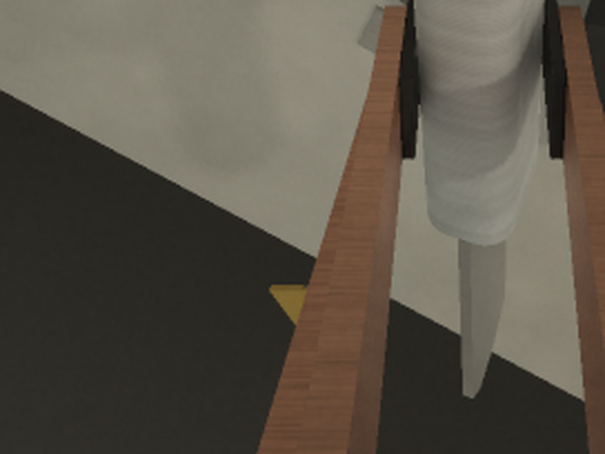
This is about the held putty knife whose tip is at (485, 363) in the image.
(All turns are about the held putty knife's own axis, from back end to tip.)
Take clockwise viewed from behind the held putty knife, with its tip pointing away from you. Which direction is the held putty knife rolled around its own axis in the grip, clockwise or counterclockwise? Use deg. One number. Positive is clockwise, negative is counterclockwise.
18
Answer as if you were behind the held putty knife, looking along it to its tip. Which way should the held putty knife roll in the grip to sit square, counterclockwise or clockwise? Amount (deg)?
18 degrees counterclockwise
